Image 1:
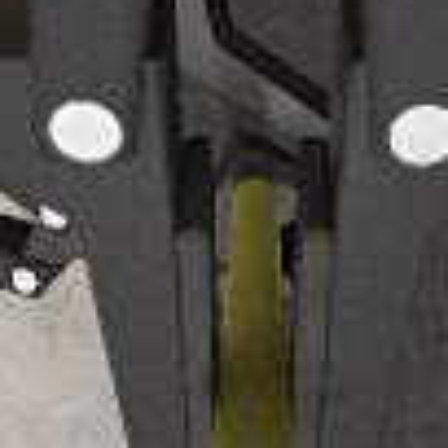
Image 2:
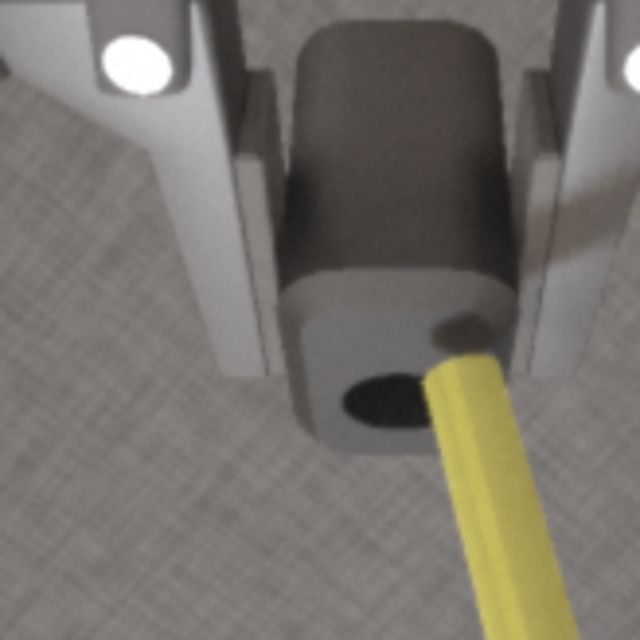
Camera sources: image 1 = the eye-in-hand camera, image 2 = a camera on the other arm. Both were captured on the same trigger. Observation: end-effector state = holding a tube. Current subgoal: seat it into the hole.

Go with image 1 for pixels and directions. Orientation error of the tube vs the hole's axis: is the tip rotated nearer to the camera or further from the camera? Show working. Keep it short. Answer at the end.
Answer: Tip at (255, 199)
50 mm back along its center line: (254, 303)
If it were straight, that would be at (204, 363)
The difference has a component of 65.6 px nearer to the camera
At about 7.09 px/mm, that's 65.6 / 7.09 = 9.3 mm
Its back end leans asin(9.3 / 50) = 11° that way, so its tip points further from the camera
Answer: further
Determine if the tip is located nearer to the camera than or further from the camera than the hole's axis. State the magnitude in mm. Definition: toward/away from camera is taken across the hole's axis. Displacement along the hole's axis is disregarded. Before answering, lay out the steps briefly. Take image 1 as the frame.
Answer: Image 1: tip at (255, 199), hole at (305, 251)
Image 2: tip at (461, 375), hole at (400, 403)
Let g be the gap along the axis, d the offset away from image 1's camera, and s the offset to the right in image 1
s ≈ -10.0 mm
In image 1 it looks -6.6 mm out along the axis: 0.44 g + 0.89 d + 0.05 s = -6.6
In image 2 it looks -2.5 mm out along the axis: 0.88 g + 0.12 d + 0.46 s = -2.5
Solving: g = 3.6 mm, d = -8.6 mm
Answer: 8.6 mm nearer
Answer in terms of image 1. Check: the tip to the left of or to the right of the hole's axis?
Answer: left
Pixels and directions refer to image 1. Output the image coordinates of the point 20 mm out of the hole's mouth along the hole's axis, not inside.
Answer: (293, 309)
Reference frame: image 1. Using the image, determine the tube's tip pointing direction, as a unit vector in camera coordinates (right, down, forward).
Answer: [-0.01, -0.41, 0.91]
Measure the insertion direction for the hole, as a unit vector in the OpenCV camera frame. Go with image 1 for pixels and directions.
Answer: [0.11, -0.55, 0.83]
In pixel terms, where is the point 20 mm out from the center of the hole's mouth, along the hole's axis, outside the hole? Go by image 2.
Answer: (400, 597)
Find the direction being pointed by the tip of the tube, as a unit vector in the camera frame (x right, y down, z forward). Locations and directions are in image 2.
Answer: [-0.20, -0.82, 0.53]
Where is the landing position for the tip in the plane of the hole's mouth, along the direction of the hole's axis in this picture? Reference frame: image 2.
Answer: (460, 341)
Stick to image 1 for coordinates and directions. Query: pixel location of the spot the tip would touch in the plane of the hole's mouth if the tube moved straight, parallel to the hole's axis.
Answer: (257, 190)
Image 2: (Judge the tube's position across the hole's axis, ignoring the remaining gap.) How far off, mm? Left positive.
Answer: -6.0 mm
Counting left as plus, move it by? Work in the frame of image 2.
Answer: 6.0 mm
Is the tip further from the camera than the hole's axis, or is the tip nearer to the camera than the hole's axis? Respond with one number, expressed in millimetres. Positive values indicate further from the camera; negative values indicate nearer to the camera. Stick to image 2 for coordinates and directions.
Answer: -11.7
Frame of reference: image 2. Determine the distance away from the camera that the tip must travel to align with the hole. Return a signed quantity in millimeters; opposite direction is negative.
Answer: 11.7
